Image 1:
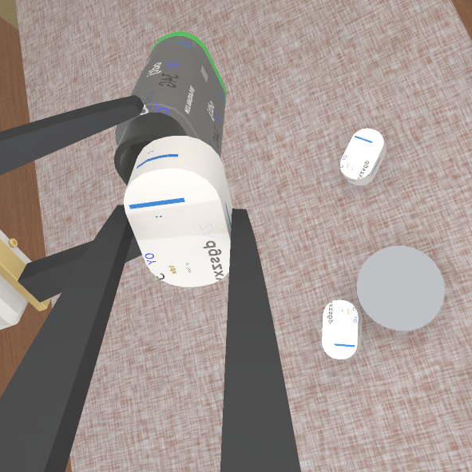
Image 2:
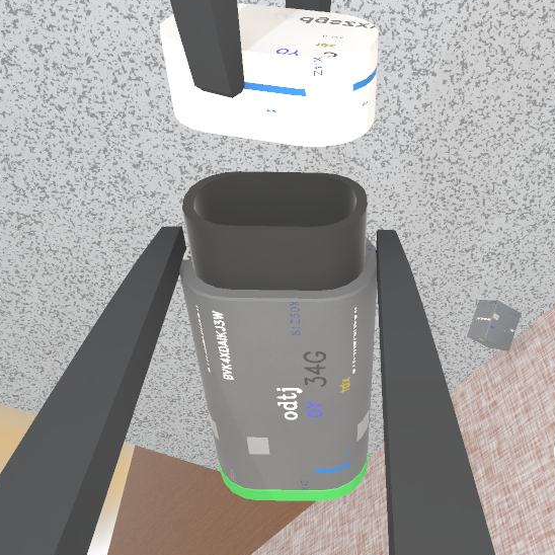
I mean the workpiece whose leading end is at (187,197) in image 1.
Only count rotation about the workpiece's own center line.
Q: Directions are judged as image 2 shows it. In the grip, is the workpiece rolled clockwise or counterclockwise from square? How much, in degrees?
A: counterclockwise, 12°
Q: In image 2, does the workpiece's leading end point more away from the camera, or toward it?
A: away
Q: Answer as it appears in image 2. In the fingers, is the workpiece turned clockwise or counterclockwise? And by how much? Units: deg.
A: counterclockwise, 12°
